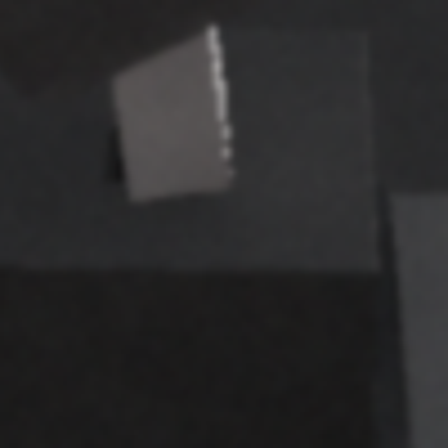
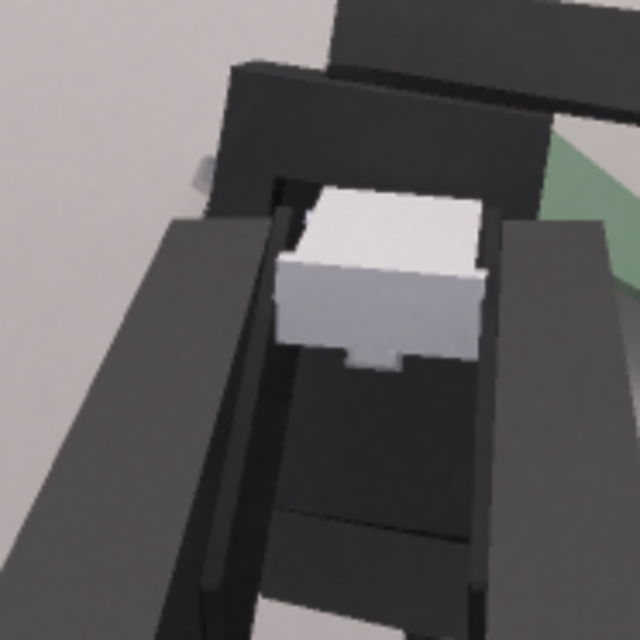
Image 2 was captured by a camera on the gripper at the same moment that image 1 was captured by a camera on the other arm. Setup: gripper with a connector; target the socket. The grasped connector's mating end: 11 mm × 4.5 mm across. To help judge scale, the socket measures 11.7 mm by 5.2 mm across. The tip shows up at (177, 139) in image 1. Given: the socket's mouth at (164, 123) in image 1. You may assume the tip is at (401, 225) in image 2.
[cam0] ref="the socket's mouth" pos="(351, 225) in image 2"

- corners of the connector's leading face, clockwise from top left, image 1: (126, 89), (220, 77), (232, 193), (131, 206)
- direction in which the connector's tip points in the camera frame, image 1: [0.10, 0.92, 0.37]
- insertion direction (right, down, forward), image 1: [-0.02, 0.93, 0.36]
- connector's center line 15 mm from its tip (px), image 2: (386, 278)
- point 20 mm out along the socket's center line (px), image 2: (328, 258)
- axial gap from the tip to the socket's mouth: 1 mm
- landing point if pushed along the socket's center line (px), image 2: (401, 223)
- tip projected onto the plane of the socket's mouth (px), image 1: (177, 159)
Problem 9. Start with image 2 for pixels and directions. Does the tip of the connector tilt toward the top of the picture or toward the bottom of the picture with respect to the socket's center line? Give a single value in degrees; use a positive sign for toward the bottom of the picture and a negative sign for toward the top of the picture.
-7
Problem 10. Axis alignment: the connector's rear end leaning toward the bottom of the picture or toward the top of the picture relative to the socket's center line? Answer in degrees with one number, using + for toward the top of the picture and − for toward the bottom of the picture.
-7
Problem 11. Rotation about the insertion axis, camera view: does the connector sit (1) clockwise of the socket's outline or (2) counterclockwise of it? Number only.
2
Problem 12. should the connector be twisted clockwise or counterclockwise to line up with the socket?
clockwise
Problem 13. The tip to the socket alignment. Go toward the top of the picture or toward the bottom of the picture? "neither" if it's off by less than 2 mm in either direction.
neither
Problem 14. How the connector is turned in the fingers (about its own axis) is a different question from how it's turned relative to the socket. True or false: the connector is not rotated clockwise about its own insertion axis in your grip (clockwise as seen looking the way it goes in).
False
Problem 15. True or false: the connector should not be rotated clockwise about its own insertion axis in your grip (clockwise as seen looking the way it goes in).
True
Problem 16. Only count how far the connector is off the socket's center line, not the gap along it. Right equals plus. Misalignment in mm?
4 mm
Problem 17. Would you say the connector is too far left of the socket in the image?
No
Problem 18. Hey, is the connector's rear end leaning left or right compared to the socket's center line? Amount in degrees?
left, 1°
